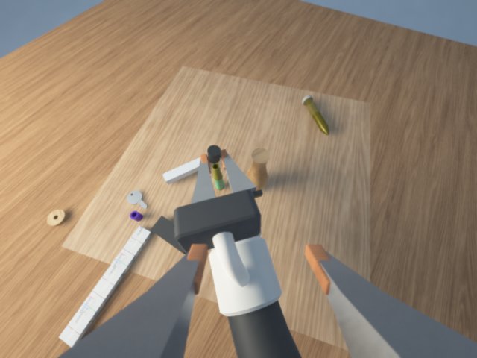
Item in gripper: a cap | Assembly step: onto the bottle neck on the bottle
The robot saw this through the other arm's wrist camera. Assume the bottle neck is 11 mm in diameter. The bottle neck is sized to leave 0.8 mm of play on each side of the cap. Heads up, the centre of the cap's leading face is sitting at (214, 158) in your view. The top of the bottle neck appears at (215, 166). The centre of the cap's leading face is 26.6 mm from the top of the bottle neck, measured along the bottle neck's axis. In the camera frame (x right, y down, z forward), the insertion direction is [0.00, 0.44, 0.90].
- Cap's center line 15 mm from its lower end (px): (214, 151)
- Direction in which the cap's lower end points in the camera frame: [-0.11, 0.44, 0.89]
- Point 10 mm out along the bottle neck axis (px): (215, 162)
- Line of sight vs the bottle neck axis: 31°
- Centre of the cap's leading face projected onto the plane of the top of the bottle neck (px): (216, 168)
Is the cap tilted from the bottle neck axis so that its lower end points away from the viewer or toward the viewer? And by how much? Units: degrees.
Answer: Away, 2°
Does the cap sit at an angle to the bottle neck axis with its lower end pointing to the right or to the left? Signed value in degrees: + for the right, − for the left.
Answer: -6
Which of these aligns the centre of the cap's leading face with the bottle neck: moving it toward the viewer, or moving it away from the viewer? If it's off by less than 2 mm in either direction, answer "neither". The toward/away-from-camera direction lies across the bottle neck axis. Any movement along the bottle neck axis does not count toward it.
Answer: Away
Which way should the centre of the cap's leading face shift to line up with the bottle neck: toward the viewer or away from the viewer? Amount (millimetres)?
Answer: Away, 3.5 mm
